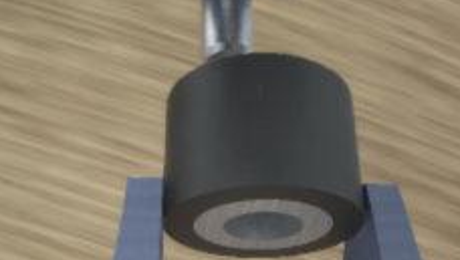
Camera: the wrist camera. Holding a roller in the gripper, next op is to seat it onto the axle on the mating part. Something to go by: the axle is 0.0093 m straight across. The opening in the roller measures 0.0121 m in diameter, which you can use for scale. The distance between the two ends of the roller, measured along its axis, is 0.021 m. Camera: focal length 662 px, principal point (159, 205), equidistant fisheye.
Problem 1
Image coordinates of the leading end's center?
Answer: (259, 103)
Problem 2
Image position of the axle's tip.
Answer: (227, 62)
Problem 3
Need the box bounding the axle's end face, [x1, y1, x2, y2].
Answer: [206, 50, 249, 75]
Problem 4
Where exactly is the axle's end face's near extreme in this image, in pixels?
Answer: (226, 50)
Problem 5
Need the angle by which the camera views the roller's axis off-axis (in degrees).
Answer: 59
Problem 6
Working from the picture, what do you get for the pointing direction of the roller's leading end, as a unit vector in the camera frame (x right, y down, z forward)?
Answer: [0.04, -0.92, 0.38]
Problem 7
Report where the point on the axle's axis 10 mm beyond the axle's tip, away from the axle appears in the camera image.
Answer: (228, 112)
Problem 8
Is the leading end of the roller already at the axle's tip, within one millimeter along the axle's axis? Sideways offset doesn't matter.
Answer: no
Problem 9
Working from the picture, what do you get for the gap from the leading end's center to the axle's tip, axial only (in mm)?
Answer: 8.7
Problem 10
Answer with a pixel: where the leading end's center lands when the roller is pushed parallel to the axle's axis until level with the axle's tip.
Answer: (257, 60)
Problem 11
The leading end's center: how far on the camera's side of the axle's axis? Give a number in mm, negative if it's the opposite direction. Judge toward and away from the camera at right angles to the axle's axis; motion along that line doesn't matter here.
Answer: 0.6
